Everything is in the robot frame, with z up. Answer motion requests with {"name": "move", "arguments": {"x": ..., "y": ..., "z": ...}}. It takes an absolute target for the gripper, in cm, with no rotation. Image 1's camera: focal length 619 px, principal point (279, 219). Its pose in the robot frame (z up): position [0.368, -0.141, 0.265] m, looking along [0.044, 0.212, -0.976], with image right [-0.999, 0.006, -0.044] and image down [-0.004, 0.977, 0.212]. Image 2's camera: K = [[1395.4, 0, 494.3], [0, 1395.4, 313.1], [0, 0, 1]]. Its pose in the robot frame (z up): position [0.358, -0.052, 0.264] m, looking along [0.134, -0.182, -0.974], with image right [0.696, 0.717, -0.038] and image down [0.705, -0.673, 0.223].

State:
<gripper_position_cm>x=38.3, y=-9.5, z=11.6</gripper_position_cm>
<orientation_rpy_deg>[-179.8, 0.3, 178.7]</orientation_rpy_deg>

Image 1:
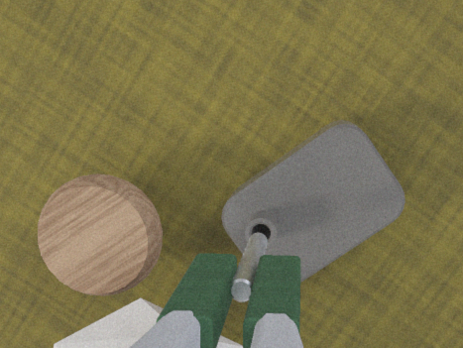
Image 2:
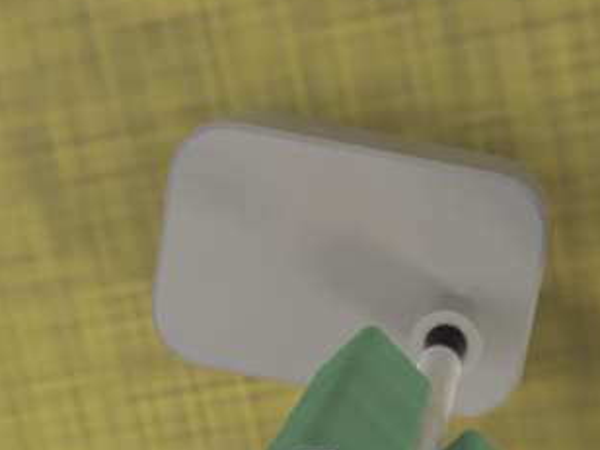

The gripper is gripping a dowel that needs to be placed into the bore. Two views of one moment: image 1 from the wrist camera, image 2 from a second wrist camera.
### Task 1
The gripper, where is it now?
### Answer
x=38.3, y=-9.5, z=11.6
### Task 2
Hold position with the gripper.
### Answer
{"name": "move", "arguments": {"x": 38.3, "y": -9.5, "z": 11.6}}
